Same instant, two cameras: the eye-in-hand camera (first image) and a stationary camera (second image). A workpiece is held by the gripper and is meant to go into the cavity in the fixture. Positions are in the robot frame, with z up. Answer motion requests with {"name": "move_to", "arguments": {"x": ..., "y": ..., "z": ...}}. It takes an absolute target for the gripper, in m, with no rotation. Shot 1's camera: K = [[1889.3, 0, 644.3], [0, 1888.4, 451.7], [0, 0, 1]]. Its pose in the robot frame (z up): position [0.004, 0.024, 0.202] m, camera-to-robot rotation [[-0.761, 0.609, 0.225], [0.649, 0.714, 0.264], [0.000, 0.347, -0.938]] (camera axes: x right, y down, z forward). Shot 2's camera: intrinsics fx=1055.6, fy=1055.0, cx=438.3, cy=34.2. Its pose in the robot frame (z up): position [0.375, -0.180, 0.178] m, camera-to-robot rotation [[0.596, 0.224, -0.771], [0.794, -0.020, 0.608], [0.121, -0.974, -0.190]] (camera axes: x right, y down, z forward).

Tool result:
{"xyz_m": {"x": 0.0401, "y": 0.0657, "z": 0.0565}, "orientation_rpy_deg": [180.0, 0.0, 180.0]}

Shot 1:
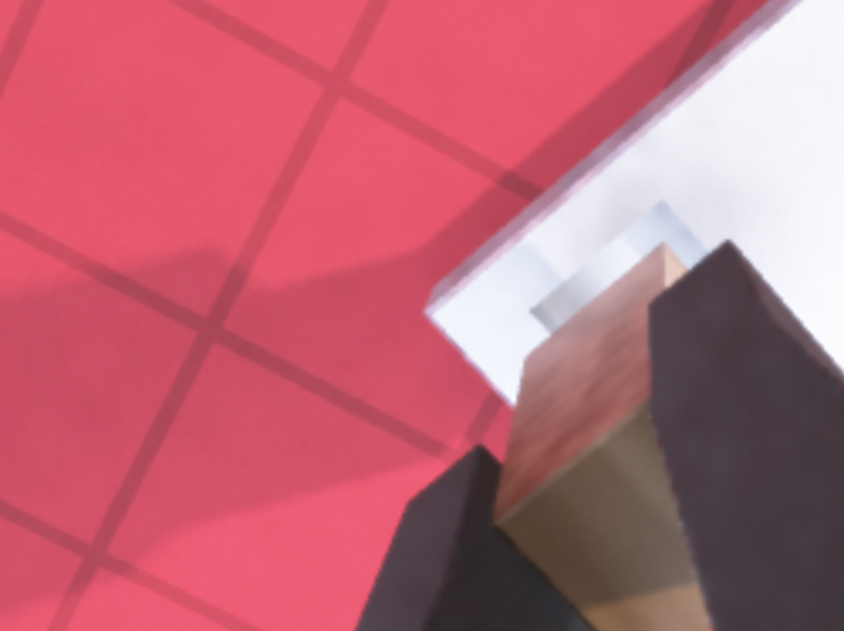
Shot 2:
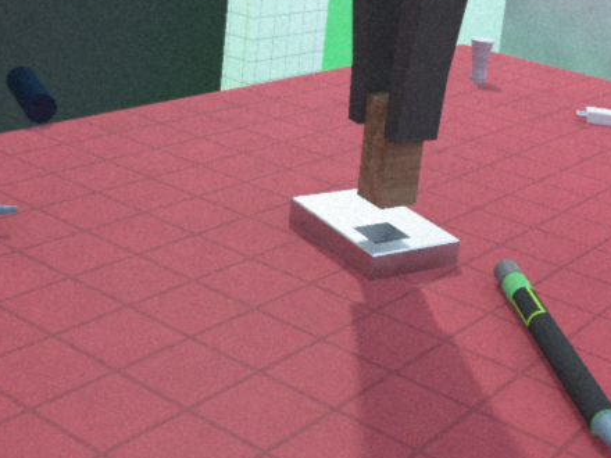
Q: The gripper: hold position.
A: {"name": "move_to", "arguments": {"x": 0.0401, "y": 0.0657, "z": 0.0565}}
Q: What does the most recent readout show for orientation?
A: [180.0, 0.0, 180.0]
